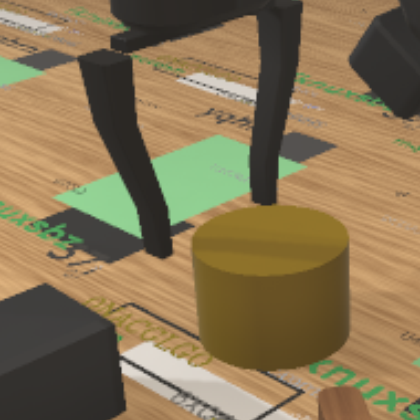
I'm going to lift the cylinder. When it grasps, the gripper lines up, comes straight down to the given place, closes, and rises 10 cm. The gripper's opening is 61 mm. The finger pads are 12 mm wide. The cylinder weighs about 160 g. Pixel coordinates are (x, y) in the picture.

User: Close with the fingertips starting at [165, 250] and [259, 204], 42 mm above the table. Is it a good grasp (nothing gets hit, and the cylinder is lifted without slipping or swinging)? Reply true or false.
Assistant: false
